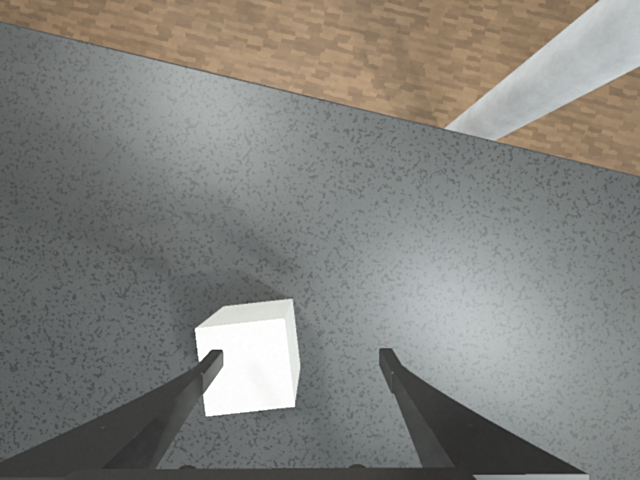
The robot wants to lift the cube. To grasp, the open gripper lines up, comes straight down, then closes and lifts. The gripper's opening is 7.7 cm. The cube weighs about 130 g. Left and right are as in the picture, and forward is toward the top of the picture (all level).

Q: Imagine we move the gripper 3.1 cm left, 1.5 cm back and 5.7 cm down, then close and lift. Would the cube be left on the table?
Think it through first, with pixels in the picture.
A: Open fingertips: (204, 344) and (316, 343)
Their height above the table: 2.3 cm
Way in: clear.
The fingers overlap it by 3.0 cm from their tips.
Width at the pads: 5.3 cm
Once gripped, the pads press on it about 5° from head-on.
Weight: about 130 g
Center of mass: (254, 350), 0.3 cm horizontally from the middle of where it's gripped
The pads can hold that.
Answer: No
